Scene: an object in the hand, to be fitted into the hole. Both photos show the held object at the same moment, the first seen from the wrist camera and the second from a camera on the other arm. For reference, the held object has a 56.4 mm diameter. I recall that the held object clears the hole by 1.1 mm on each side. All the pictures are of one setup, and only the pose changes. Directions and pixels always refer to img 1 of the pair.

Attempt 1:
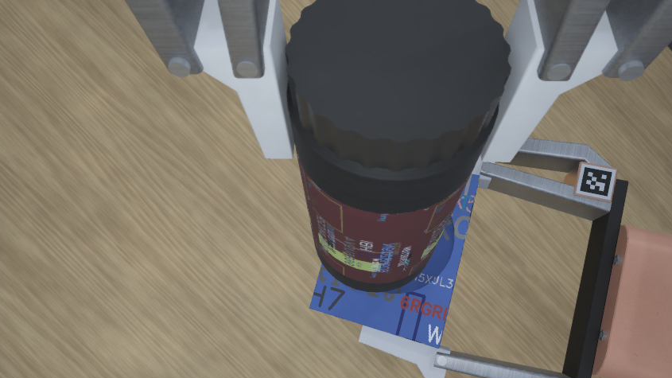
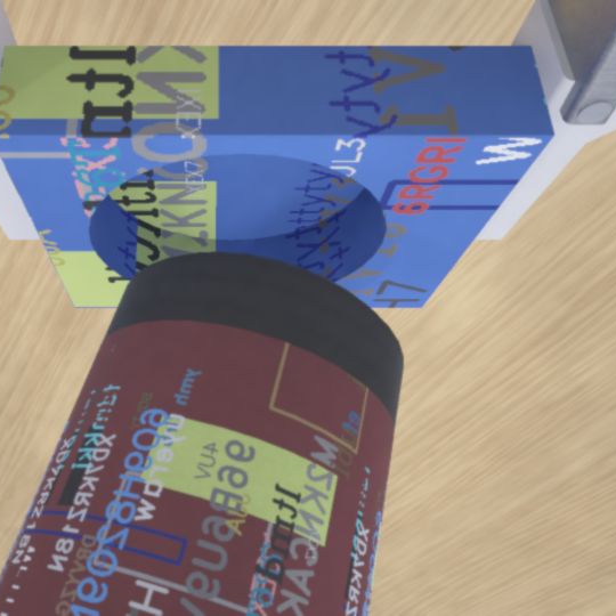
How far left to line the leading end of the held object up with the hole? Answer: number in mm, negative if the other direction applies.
-8
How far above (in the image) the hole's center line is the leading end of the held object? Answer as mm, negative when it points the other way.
-2
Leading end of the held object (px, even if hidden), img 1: (373, 235)
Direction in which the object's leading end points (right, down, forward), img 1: [0.02, 0.43, 0.90]
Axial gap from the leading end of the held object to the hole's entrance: 17 mm

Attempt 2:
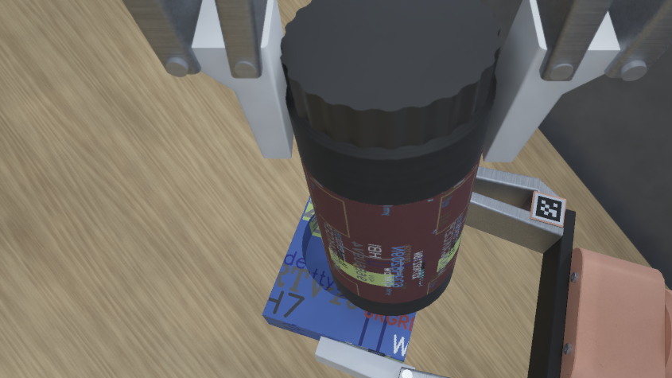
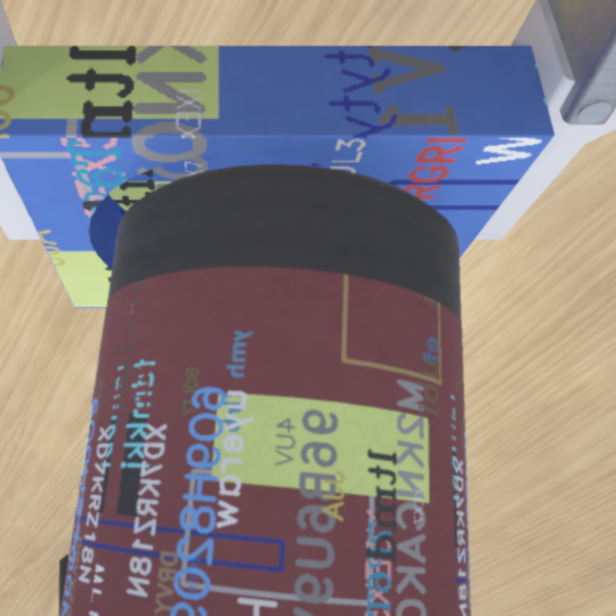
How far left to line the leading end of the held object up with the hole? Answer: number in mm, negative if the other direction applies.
+14
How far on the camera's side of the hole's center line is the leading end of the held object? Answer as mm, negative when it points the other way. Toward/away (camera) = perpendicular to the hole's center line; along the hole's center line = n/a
+10
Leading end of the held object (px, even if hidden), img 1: (390, 258)
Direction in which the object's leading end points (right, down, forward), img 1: [0.11, 0.56, 0.82]
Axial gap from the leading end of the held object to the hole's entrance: 9 mm

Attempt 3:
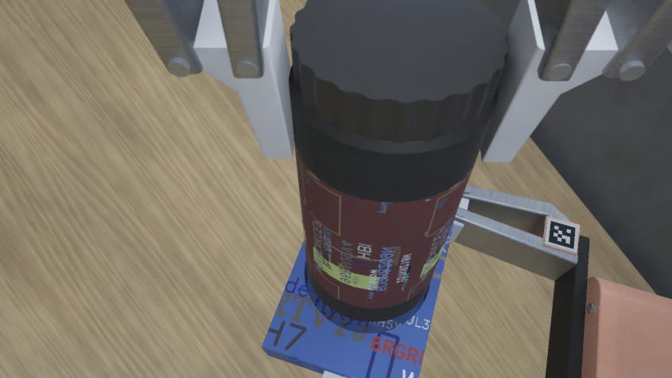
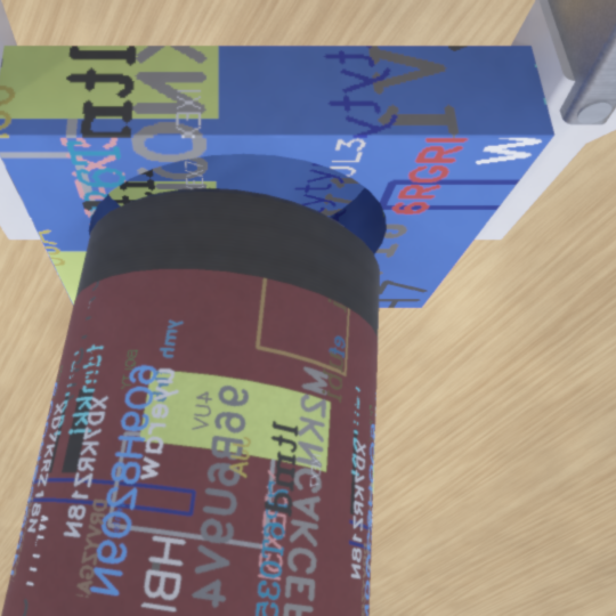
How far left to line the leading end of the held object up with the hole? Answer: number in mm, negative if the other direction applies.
+1
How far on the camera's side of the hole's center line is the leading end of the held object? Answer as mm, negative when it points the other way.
-1
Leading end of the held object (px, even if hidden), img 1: (368, 264)
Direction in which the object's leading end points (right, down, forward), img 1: [-0.01, 0.59, 0.81]
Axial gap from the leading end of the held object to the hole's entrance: 5 mm

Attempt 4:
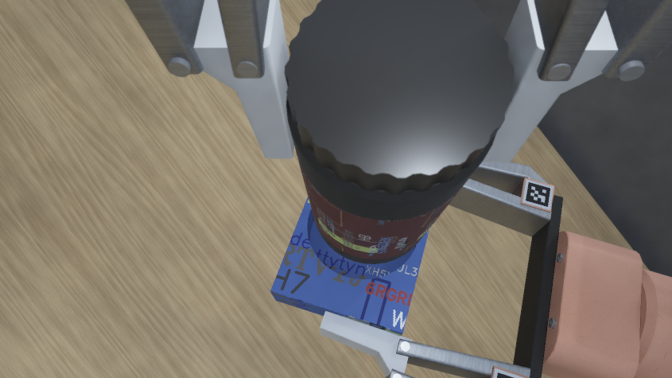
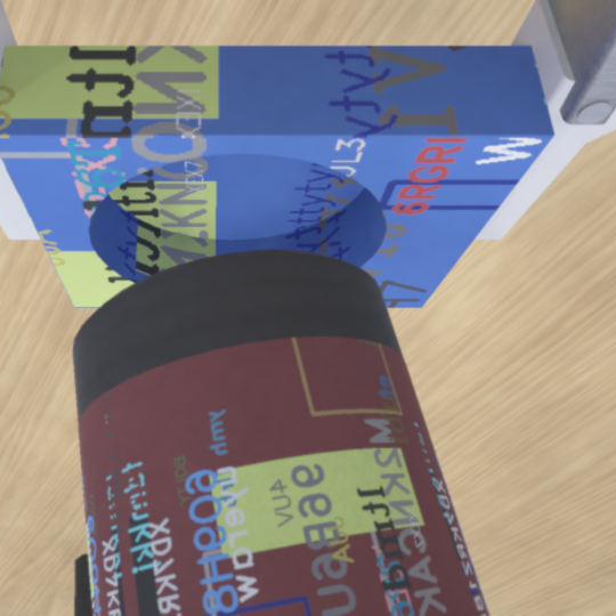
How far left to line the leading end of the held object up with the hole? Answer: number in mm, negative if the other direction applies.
+3
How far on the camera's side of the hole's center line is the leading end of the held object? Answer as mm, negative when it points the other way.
-1
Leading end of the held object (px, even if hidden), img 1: (371, 206)
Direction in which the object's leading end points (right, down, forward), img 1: [0.02, 0.26, 0.96]
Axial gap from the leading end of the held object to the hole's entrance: 19 mm

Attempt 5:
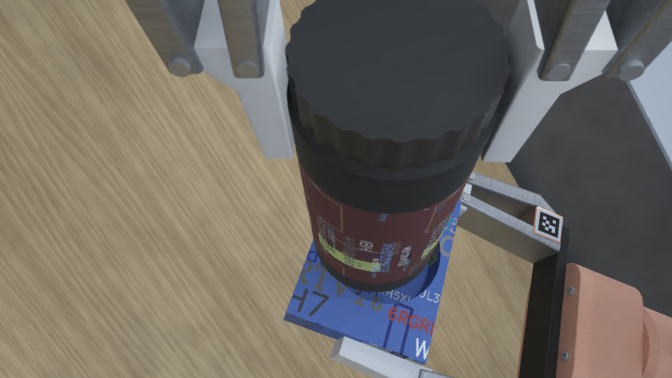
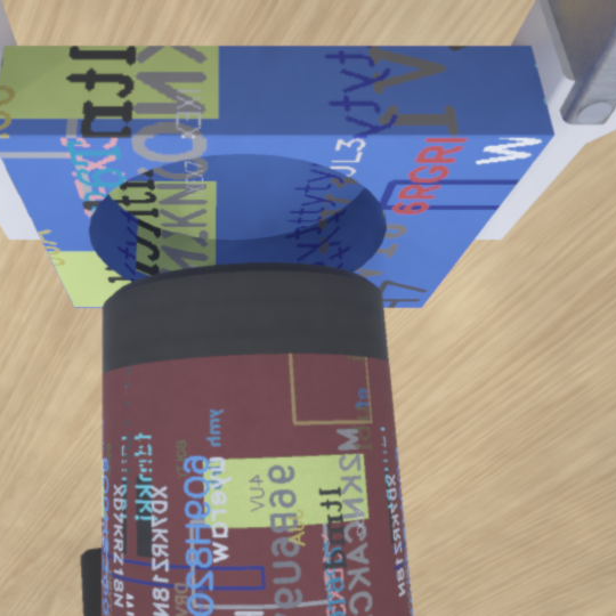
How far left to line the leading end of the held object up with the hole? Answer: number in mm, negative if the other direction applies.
-7
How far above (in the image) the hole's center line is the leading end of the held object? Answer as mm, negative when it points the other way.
+1
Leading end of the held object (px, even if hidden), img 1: (373, 235)
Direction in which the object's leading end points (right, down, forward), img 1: [0.02, 0.43, 0.90]
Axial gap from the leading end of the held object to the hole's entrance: 9 mm
